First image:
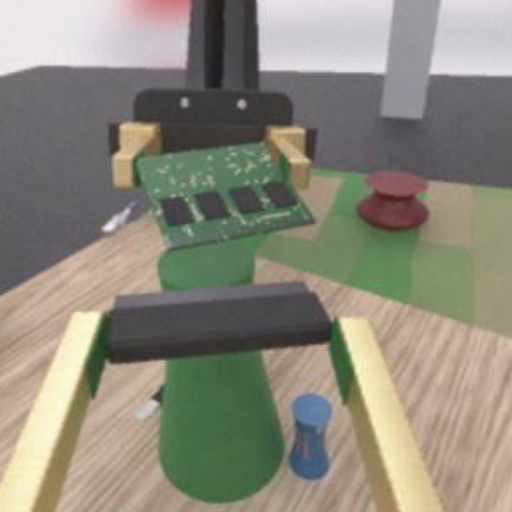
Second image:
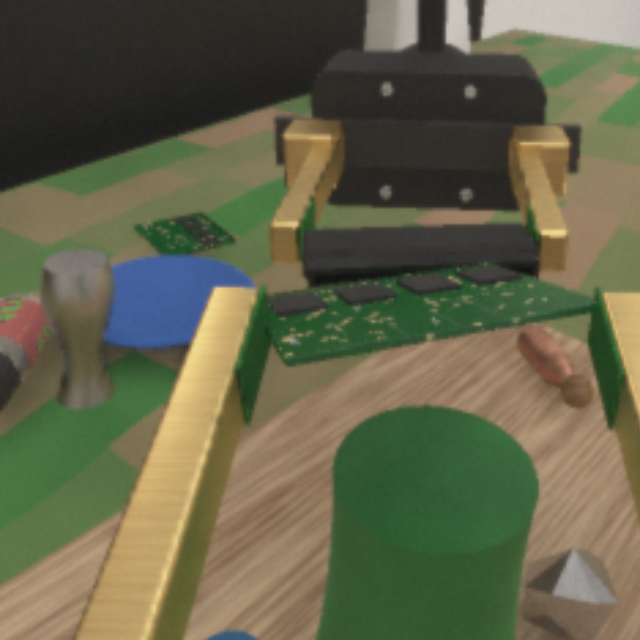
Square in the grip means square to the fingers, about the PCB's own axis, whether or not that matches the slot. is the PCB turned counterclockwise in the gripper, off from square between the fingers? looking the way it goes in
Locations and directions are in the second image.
yes
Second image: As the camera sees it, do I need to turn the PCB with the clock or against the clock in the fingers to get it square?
with
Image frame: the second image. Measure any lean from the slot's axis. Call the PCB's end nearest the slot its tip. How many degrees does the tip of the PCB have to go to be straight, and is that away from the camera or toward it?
14°, toward the camera
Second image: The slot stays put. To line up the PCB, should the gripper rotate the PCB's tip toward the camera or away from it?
Rotate the tip 14° toward the camera.
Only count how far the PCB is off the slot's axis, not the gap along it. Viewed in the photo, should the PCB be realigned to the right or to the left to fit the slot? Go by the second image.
Right
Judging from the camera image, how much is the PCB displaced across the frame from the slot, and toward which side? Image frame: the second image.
12.9 mm toward the left
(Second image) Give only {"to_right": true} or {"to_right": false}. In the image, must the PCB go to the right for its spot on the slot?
{"to_right": true}
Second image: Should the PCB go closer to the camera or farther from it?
Farther
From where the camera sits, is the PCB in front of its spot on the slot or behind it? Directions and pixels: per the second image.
in front
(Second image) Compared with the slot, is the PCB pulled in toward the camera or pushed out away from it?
Pulled in
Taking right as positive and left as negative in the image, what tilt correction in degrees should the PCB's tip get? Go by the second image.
15°
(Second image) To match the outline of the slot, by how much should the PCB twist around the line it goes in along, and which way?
Clockwise, 2°.
